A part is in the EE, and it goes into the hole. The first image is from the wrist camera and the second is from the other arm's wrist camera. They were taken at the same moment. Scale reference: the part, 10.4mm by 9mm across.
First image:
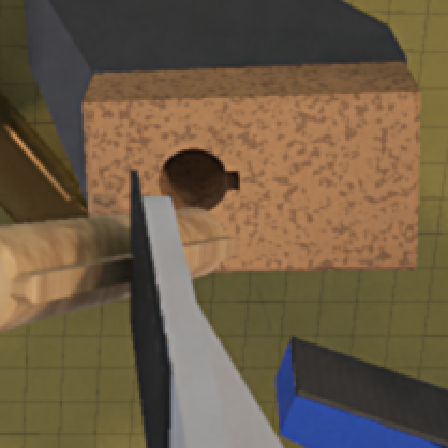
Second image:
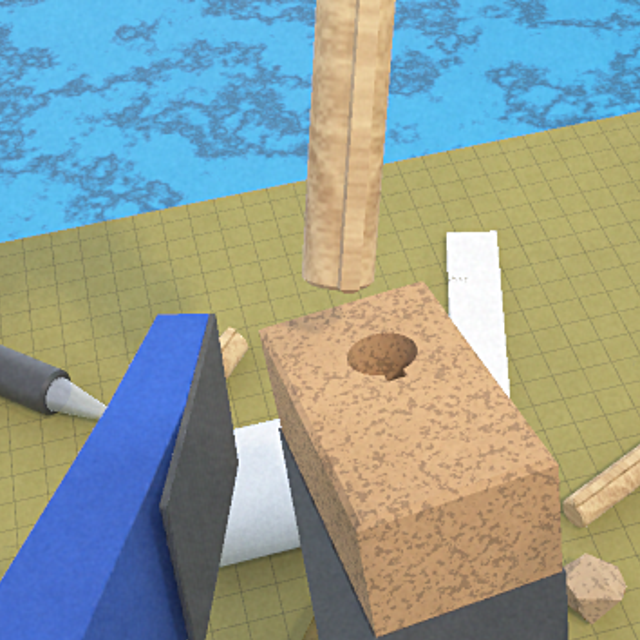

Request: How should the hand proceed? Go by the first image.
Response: Tilt the part's back end 15° right and 16° away from the camera, pivoting on its tip. Turn it 3° counterclockwise, as seen from its back end. Move the part 0.5 mm left and 4.2 mm towards the camera. Then slide it straight in.
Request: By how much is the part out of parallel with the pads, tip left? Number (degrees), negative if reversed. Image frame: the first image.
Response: -21
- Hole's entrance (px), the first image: [193, 181]
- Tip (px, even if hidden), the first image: [192, 242]
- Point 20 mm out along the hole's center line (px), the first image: [189, 230]
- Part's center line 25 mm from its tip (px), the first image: [133, 253]
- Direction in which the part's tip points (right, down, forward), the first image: [0.41, -0.03, 0.91]
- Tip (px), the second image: [337, 282]
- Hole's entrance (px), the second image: [382, 353]
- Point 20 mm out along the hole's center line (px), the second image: [361, 219]
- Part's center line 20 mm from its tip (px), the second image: [348, 116]
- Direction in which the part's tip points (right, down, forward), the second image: [-0.08, 0.93, 0.37]
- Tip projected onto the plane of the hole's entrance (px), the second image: [351, 363]
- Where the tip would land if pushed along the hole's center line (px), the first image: [194, 211]
